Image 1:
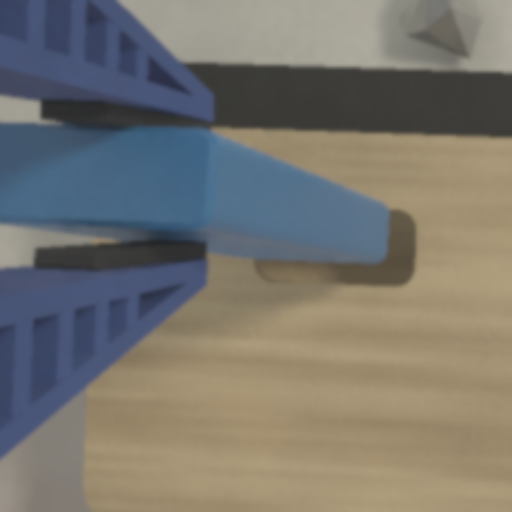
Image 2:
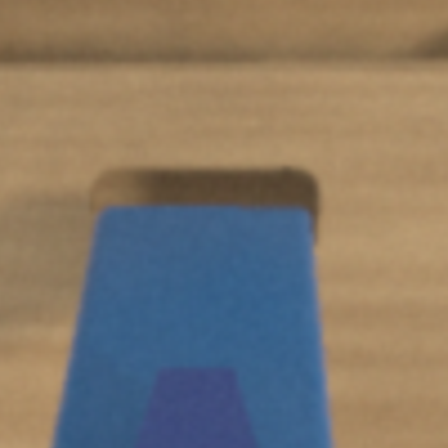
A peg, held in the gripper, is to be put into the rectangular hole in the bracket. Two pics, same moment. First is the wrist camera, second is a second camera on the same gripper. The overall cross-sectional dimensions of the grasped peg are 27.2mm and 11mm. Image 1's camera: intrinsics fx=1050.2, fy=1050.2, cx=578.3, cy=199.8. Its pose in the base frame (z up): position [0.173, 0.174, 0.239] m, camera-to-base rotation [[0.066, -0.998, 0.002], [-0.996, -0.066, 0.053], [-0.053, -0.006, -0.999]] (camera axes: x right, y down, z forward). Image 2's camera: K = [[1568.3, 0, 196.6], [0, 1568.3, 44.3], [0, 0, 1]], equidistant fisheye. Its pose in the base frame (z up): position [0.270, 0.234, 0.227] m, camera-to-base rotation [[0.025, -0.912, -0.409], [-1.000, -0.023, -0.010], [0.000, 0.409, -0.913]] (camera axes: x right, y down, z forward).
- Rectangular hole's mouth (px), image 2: [205, 215]
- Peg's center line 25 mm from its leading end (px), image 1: [260, 216]
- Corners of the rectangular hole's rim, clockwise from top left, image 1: [255, 203], [417, 209], [414, 288], [252, 281]
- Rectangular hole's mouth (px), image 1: [334, 245]
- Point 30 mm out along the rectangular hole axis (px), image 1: [281, 253]
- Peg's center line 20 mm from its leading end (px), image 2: [200, 318]
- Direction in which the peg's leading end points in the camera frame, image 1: [0.07, 0.11, 0.99]
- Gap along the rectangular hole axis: 12.9 mm
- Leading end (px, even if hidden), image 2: [203, 244]
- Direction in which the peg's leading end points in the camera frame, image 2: [0.03, -0.31, 0.95]
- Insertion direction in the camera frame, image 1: [0.05, 0.01, 1.00]
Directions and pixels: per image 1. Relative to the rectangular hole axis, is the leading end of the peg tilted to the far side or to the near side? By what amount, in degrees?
Near side, 0.6°
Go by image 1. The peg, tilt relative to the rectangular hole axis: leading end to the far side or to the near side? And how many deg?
Near side, 0.6°
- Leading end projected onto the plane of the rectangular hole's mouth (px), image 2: [203, 194]
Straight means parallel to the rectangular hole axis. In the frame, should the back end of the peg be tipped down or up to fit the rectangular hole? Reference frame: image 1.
down
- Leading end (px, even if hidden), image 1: [313, 230]
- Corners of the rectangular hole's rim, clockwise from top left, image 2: [88, 167], [321, 166], [317, 260], [92, 261]
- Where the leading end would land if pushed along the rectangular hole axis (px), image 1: [334, 228]
